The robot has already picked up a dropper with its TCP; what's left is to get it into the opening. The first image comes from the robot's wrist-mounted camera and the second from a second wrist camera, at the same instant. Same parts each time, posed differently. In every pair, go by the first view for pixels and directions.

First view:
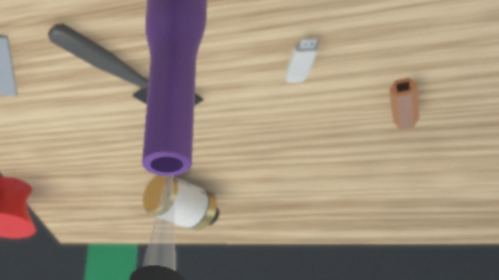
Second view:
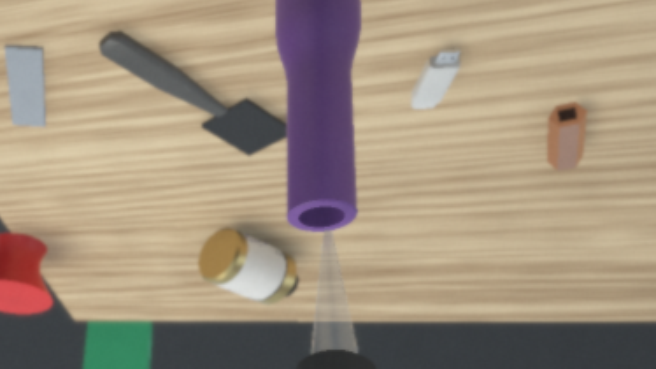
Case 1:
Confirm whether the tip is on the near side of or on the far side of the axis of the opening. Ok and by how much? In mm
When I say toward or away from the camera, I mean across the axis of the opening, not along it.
Near side, 0.2 mm

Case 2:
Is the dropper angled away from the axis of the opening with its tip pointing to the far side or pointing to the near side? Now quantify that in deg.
Far side, 17°

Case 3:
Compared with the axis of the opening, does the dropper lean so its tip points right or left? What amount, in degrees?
Right, 2°

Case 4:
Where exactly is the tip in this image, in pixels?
[170, 176]

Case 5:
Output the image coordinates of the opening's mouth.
[166, 164]

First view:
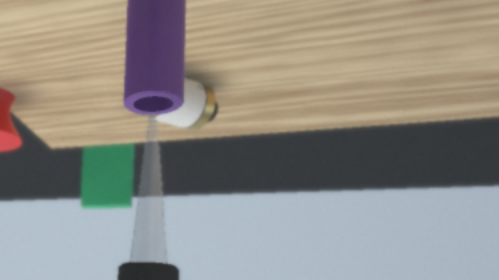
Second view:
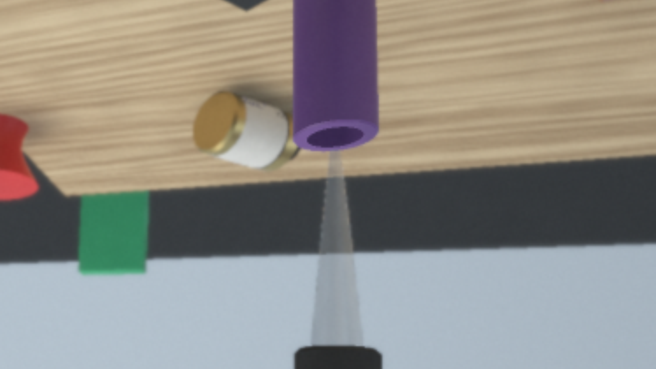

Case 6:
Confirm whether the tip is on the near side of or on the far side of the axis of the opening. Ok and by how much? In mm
0.0 mm

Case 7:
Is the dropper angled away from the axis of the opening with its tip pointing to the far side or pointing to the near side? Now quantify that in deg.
0°

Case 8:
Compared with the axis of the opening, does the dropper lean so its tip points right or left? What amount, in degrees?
0°

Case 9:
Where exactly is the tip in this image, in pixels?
[152, 114]

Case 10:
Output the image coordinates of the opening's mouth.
[153, 104]

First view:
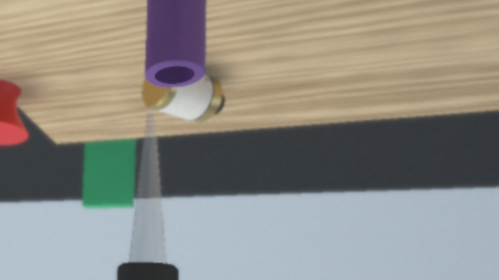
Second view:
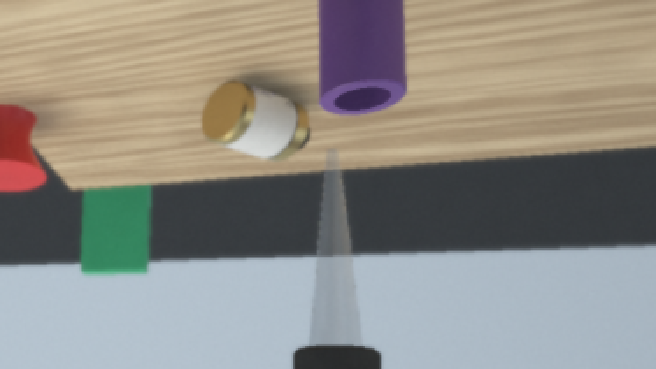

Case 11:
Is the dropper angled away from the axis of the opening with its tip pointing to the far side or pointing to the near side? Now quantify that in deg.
Near side, 1°

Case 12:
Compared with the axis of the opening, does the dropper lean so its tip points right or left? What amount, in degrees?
0°

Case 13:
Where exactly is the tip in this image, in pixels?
[150, 113]

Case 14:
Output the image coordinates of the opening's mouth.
[174, 75]
